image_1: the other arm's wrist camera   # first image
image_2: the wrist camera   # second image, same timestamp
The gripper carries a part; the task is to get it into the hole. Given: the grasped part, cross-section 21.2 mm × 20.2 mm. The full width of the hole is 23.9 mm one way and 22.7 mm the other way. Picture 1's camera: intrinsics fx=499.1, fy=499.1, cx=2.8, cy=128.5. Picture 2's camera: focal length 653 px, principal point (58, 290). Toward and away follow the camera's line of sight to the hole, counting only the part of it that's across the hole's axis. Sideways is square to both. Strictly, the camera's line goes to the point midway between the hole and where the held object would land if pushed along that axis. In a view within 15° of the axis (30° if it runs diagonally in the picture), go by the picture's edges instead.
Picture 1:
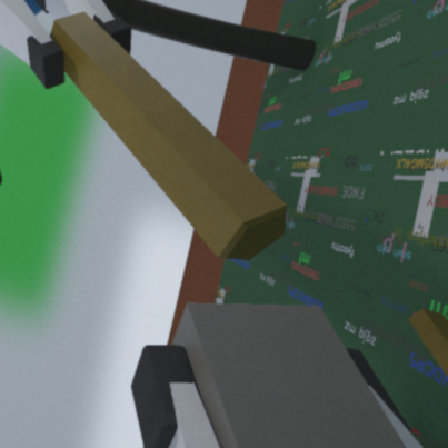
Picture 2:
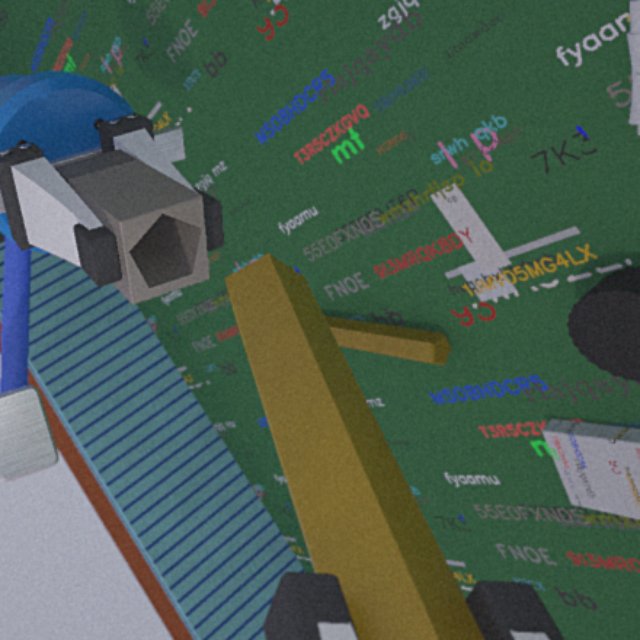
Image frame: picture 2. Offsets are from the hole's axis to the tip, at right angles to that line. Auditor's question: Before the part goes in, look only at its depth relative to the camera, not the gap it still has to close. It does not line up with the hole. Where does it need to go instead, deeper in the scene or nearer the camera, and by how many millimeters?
Nearer the camera, 13.8 mm
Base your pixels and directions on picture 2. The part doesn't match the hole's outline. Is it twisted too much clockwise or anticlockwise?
clockwise
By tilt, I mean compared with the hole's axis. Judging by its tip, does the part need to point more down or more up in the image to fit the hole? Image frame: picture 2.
down
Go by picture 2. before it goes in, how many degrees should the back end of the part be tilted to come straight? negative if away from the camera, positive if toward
-10°
